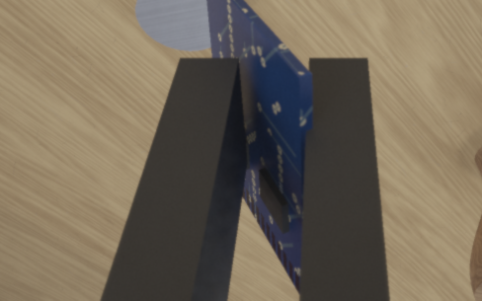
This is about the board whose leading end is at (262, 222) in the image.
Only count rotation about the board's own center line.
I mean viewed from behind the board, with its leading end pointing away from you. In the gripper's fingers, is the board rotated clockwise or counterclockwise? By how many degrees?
Counterclockwise, 28°
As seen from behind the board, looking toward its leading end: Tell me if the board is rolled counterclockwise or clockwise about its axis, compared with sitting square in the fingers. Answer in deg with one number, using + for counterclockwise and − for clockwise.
28
